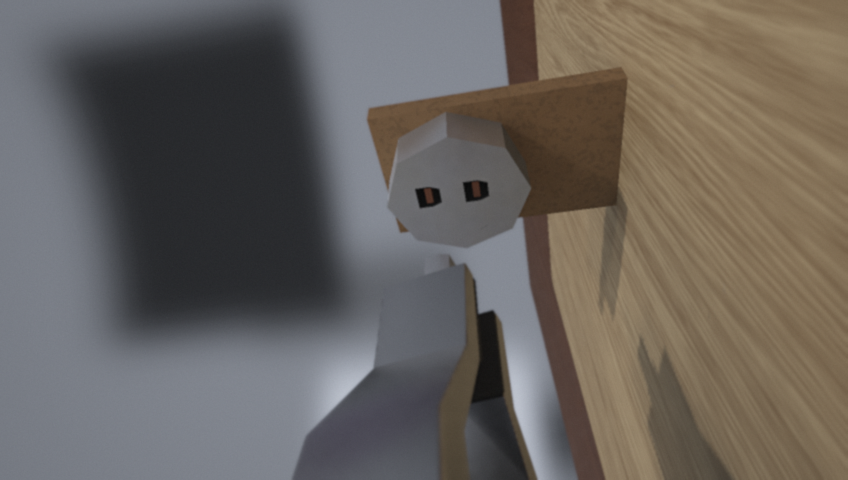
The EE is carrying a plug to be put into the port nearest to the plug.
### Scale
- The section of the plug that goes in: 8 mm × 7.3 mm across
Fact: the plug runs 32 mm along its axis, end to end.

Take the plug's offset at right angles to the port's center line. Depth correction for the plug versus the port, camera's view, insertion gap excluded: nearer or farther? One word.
nearer
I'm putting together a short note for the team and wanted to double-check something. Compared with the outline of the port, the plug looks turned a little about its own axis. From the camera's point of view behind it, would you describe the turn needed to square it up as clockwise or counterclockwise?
Clockwise
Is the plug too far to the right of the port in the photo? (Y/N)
Y
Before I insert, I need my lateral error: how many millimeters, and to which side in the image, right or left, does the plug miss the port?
3.8 mm, right
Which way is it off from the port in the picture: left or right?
Right
